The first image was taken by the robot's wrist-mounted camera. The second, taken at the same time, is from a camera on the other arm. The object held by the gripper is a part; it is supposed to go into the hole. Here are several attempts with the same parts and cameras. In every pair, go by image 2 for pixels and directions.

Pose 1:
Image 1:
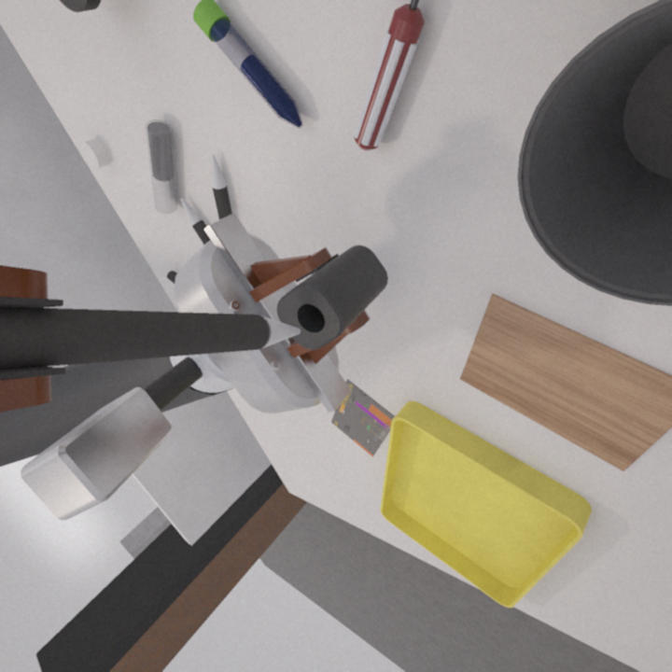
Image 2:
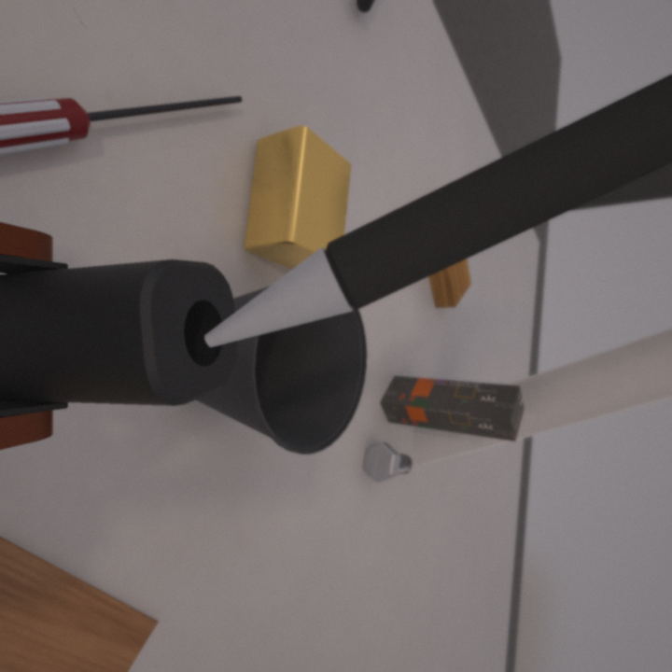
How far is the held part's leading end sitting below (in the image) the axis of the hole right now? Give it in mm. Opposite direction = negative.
1

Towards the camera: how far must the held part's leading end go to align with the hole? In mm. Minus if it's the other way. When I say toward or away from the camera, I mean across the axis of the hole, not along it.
-5

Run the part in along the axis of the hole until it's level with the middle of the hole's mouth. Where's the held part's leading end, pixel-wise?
(187, 341)

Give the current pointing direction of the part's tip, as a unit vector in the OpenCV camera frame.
[-0.90, 0.42, 0.12]

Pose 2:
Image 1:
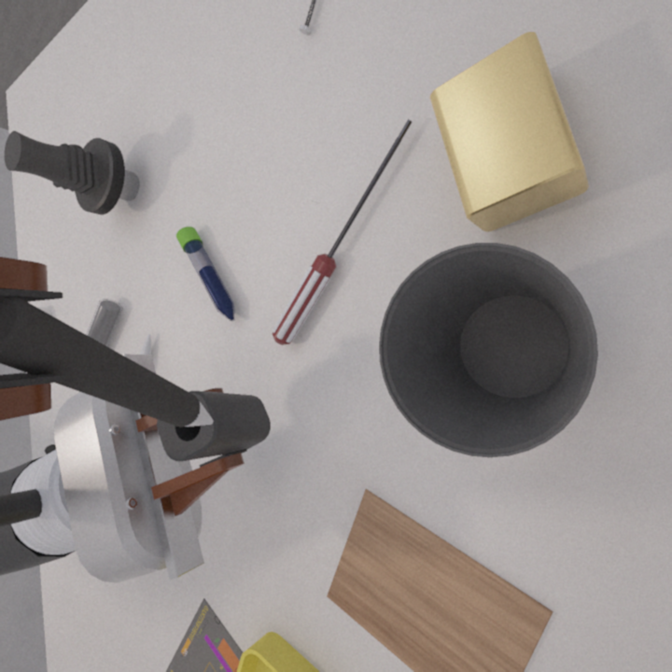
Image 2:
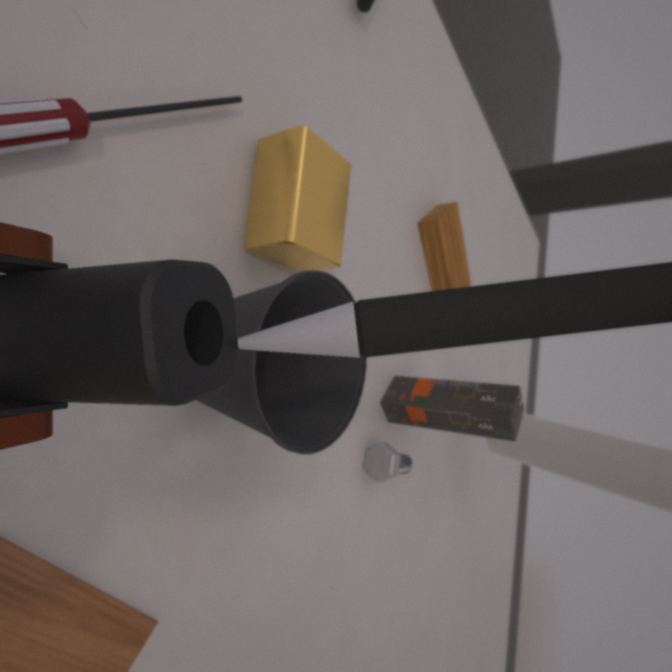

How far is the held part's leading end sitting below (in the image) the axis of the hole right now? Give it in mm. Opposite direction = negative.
2

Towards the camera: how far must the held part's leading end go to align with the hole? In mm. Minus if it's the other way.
10

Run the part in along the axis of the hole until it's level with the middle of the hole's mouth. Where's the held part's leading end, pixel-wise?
(236, 343)

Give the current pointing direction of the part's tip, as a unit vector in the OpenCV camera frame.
[-0.99, 0.12, 0.05]
